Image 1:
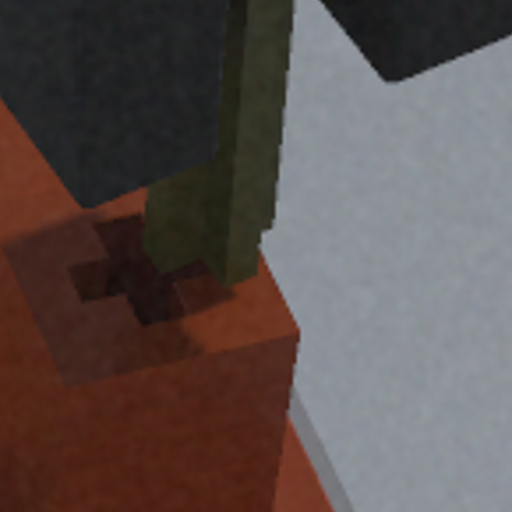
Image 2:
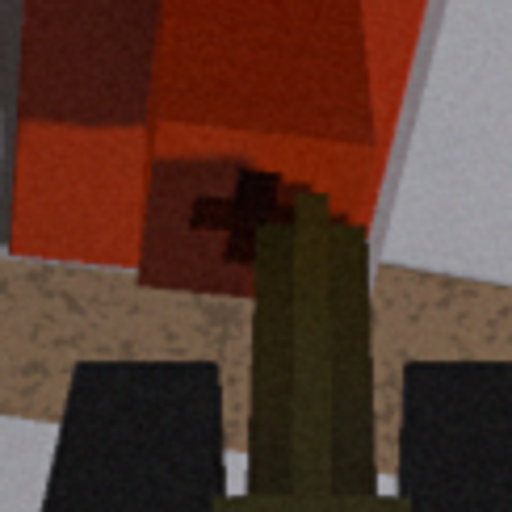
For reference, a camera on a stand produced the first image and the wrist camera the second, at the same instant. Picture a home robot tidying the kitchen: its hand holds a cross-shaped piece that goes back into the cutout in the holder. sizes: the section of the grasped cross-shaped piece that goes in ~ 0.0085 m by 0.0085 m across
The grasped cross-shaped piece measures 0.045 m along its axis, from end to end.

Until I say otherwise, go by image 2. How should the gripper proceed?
Tilt the cross-shaped piece's tail end 2° to the right, pivoting on its tip. Roll it 10° clockwise, as seen from its tail end. Move the cross-shaped piece 5 mm to the left and 1 mm nearer to the camera. Then push it straight in.
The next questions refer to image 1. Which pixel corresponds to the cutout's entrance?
(140, 268)
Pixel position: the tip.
(208, 238)
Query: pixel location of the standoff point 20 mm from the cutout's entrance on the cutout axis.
(164, 55)
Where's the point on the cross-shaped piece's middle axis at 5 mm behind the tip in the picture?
(212, 187)
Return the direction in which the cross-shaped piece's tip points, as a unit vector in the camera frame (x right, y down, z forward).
[0.00, 0.56, 0.83]
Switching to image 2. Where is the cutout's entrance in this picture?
(252, 219)
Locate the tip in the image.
(311, 237)
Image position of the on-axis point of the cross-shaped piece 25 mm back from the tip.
(311, 480)
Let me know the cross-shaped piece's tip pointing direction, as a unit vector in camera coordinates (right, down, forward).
[-0.01, -0.69, 0.72]
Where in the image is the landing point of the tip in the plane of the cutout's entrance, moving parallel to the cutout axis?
(311, 225)
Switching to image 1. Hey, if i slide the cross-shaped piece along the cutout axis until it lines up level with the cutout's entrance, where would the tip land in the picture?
(206, 253)
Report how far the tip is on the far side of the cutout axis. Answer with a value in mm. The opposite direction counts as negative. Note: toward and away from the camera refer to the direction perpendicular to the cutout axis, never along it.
2
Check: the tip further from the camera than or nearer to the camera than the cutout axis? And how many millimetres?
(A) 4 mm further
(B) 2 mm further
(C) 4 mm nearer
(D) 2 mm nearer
B
